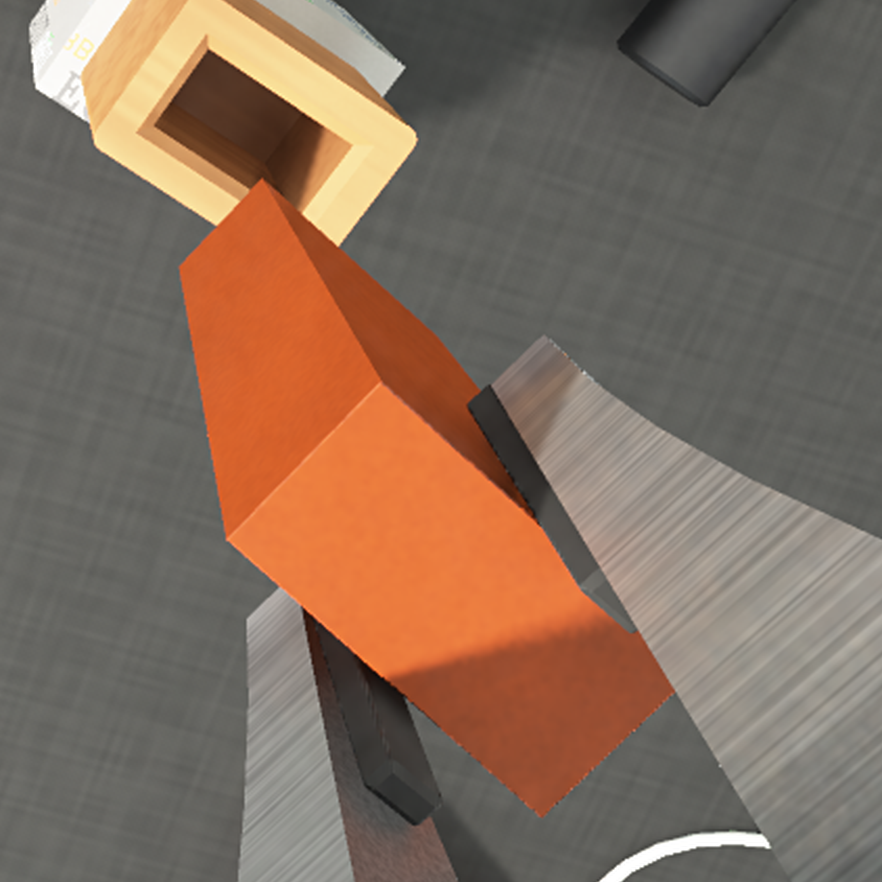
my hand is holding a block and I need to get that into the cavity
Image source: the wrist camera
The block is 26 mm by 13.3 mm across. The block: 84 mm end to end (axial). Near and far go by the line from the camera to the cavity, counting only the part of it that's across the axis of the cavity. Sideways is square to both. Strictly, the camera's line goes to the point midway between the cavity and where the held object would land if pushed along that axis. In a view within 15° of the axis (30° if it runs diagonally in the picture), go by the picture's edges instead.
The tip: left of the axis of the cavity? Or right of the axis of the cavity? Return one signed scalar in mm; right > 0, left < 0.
-3.8
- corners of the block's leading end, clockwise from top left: x=262, y=177, x=437, y=336, x=352, y=422, x=178, y=266
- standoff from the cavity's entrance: 70.4 mm
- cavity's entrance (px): x=255, y=139
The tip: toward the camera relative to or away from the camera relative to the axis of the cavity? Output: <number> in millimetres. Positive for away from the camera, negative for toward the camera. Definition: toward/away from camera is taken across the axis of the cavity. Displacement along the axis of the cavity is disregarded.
-3.1
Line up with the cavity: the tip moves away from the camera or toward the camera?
away
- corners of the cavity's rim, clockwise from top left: x=210, y=51, x=356, y=149, x=299, y=224, x=154, y=129
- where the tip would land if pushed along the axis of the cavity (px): x=223, y=133
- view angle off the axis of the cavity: 18°
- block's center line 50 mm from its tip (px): x=376, y=435
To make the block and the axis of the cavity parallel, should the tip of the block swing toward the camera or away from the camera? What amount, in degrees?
toward, 9°
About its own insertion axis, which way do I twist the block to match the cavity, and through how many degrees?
Counterclockwise, through 8 degrees.
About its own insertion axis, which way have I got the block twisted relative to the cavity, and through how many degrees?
Clockwise, through 8 degrees.
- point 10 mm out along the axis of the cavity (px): x=265, y=157
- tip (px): x=307, y=301
